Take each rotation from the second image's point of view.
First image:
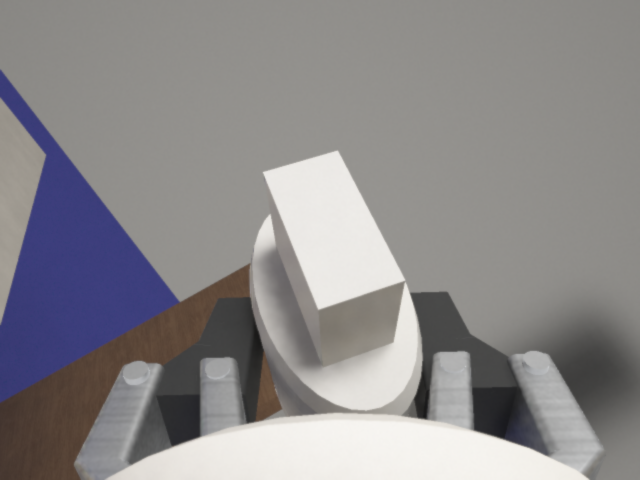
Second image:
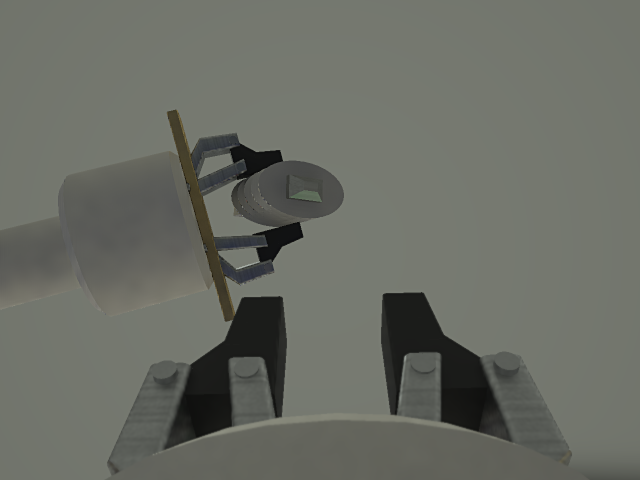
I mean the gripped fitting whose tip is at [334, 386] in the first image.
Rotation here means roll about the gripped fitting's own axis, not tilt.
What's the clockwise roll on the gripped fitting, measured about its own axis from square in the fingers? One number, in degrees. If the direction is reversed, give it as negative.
19.0

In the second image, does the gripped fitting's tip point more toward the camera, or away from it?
Toward

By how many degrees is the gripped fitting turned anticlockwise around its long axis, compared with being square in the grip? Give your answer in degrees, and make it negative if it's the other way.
-19.0
